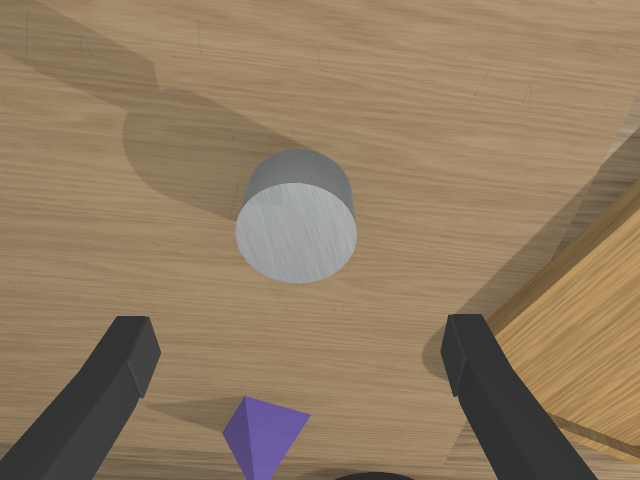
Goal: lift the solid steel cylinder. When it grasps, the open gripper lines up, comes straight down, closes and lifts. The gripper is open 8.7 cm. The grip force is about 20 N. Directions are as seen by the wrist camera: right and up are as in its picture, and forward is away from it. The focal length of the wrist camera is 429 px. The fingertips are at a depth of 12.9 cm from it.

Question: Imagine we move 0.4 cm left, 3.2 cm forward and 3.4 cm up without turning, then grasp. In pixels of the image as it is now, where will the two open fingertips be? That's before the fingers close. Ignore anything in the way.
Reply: [178, 225] and [408, 223]

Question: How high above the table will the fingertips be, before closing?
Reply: 2.1 cm

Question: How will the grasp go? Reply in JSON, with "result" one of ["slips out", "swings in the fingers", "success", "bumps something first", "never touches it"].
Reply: {"result": "success"}

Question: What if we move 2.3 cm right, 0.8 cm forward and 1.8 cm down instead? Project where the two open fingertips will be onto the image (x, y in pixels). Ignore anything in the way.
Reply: [236, 385] and [507, 384]

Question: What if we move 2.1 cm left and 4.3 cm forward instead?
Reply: [143, 311] and [359, 309]
